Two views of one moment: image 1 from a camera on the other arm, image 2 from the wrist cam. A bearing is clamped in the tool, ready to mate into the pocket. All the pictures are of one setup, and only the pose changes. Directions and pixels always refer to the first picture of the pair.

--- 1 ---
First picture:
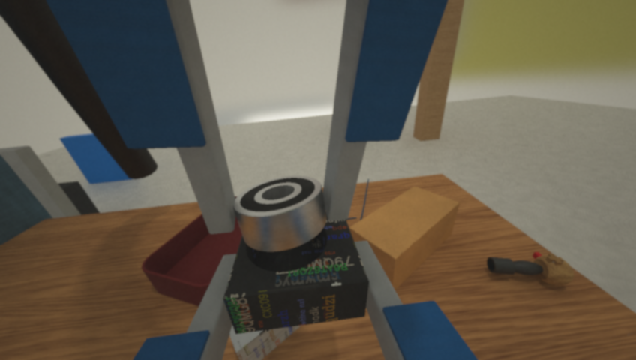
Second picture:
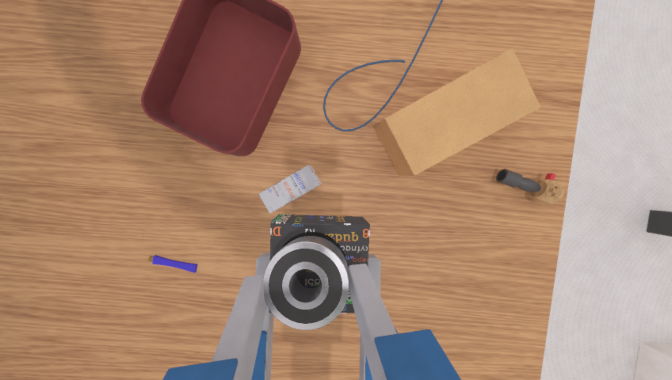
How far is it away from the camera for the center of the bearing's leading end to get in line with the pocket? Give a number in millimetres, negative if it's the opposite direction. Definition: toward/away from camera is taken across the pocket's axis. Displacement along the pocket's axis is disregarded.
0.0
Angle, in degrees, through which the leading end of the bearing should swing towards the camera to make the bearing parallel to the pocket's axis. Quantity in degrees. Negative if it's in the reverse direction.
-6
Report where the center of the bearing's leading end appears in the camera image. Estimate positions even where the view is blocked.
[285, 222]
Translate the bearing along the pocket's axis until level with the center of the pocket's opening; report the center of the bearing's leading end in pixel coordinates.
[287, 238]

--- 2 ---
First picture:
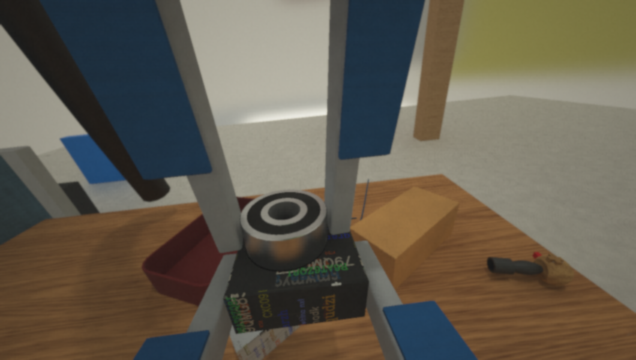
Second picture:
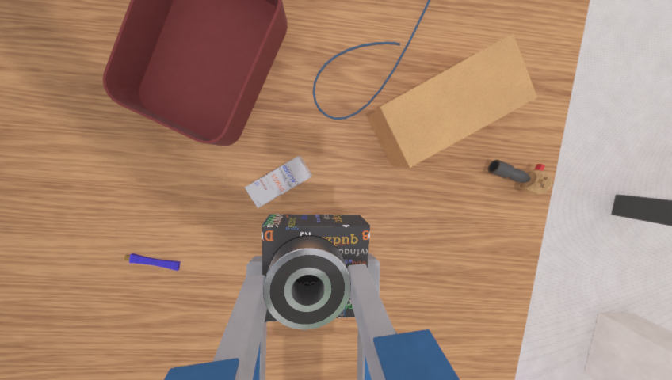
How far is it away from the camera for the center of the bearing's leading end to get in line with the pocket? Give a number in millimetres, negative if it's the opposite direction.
+0.1
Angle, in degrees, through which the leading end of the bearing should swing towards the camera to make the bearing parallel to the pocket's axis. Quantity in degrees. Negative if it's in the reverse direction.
0
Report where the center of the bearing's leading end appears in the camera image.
[287, 237]
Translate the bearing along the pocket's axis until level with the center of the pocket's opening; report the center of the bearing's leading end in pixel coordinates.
[287, 238]

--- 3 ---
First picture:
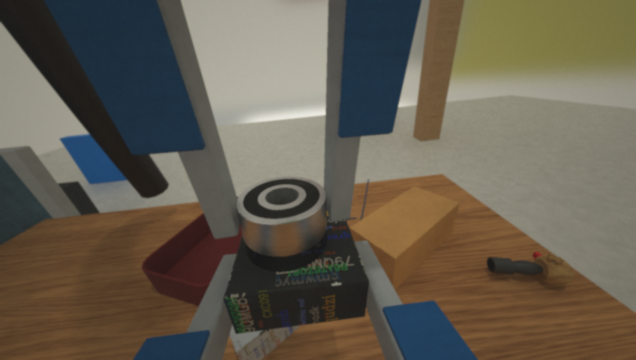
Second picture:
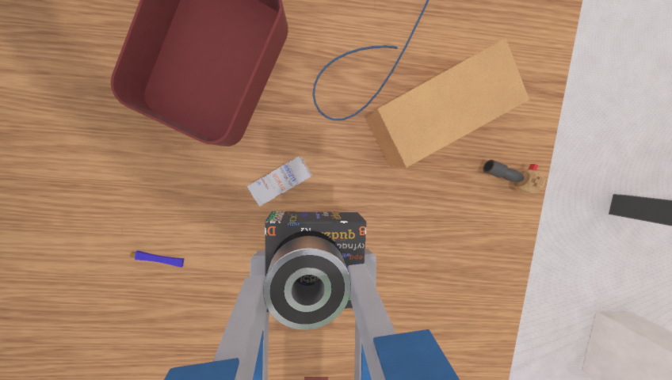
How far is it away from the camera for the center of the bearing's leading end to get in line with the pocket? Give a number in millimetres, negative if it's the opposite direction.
0.0
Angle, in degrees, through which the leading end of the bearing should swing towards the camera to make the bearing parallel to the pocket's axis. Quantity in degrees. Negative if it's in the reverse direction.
0
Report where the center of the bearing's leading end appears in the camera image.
[285, 224]
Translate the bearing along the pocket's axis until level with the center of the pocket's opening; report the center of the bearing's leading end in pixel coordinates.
[287, 238]

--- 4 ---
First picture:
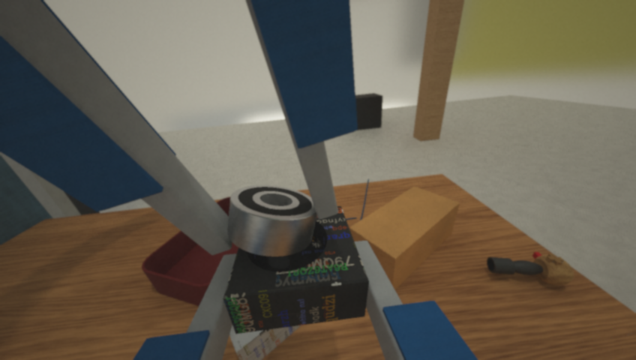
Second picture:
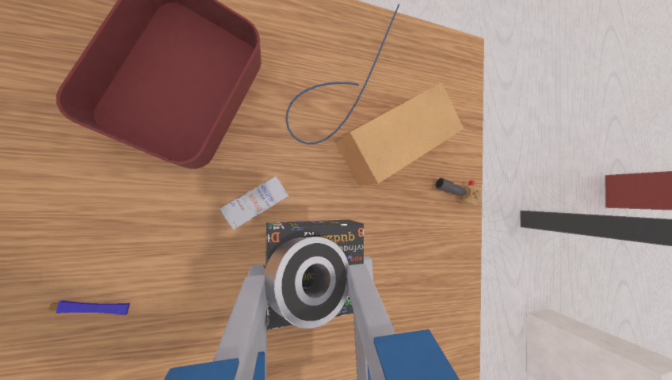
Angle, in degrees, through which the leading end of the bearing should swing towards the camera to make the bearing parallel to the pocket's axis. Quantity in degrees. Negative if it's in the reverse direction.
-8
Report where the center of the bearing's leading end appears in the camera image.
[271, 230]
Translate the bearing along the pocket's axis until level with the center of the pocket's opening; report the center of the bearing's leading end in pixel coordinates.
[273, 240]

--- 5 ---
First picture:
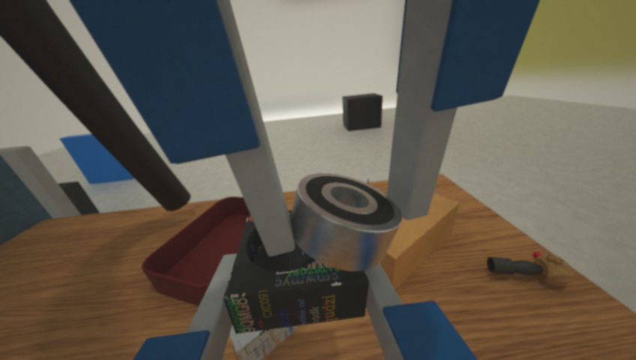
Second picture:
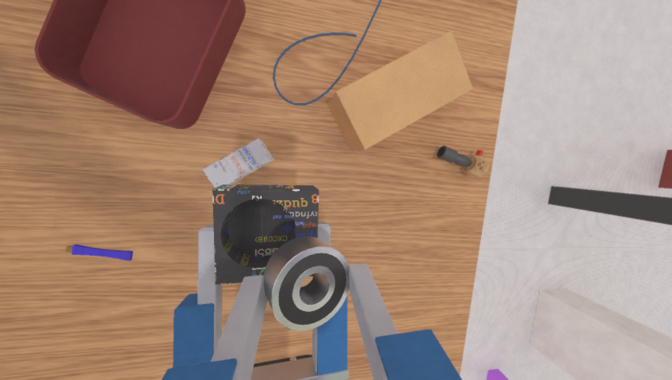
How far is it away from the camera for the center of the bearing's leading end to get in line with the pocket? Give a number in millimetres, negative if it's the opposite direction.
+17.0
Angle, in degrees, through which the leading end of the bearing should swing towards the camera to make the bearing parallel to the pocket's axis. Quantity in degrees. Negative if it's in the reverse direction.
-1
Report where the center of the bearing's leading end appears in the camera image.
[337, 230]
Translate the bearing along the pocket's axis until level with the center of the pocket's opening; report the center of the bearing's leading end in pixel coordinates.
[337, 260]
